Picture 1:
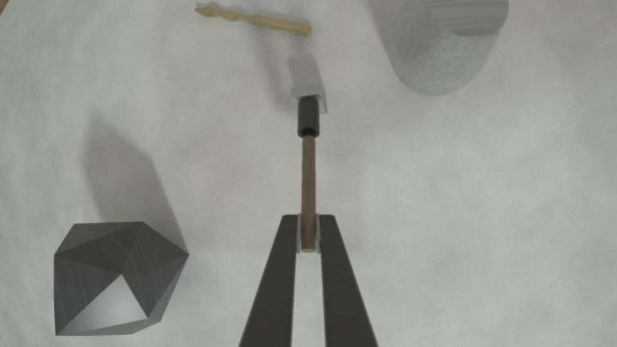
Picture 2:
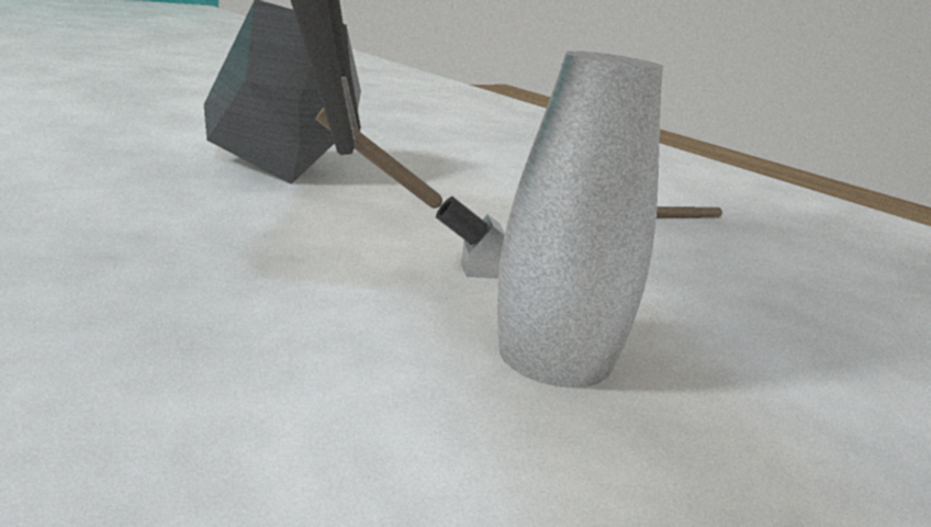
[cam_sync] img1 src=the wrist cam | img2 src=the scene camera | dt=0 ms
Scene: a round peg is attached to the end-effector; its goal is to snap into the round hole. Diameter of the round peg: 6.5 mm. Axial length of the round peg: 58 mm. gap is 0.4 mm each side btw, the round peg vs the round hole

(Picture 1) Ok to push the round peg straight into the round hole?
Yes. It's lined up and straight, so slide it straight in.

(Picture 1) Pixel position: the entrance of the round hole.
(308, 133)

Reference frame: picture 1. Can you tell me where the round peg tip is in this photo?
(308, 136)

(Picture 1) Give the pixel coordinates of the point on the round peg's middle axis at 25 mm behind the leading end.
(308, 181)

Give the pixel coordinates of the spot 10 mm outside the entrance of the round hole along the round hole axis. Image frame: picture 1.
(308, 150)

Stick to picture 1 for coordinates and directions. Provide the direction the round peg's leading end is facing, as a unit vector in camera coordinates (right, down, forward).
[0.00, -0.88, 0.48]

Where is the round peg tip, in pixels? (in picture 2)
(440, 205)

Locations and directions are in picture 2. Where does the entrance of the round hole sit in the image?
(444, 207)

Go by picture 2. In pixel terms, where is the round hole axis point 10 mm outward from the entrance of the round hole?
(425, 192)

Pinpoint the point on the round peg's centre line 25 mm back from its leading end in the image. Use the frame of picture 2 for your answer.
(390, 166)

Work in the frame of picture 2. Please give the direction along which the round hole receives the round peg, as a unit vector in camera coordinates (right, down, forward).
[0.75, 0.56, 0.36]

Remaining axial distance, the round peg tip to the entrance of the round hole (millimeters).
1.9 mm

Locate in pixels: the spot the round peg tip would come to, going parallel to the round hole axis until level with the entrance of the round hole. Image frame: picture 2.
(444, 207)

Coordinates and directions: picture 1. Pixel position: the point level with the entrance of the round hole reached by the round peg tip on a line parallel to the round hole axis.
(308, 133)
